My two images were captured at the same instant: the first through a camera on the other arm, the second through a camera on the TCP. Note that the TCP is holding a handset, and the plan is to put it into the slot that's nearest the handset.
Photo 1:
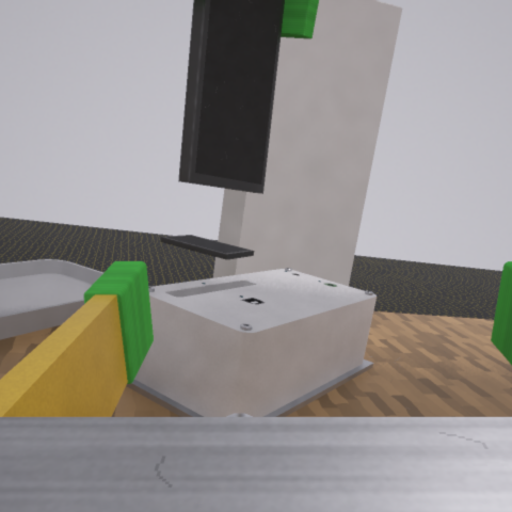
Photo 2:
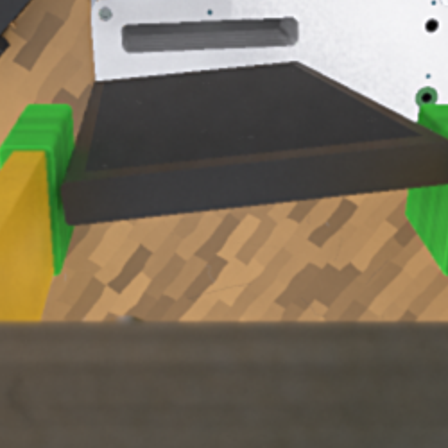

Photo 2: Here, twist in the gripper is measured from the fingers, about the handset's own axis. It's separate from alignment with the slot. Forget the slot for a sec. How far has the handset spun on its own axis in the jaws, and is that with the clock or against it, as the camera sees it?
5 degrees against the clock
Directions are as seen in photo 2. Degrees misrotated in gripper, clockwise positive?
-5°
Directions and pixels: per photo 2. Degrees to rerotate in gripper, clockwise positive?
+5°
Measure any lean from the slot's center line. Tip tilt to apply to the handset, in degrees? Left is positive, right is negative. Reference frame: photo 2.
-2°
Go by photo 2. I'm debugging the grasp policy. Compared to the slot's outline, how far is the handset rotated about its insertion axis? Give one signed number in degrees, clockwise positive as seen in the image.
-3°
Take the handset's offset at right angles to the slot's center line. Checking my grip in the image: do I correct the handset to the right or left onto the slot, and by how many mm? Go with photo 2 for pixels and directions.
Right, 8 mm
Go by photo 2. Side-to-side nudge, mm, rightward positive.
8 mm
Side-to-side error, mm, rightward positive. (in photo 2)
-8 mm
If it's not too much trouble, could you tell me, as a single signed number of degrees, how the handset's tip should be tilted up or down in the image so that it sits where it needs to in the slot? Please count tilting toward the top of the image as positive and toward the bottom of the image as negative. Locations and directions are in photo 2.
+4°
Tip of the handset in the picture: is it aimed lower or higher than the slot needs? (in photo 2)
lower
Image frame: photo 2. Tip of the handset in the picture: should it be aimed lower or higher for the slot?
higher
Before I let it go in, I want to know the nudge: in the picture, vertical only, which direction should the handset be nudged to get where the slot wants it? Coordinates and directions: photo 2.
Up
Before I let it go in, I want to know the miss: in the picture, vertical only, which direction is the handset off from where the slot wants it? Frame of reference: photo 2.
Down
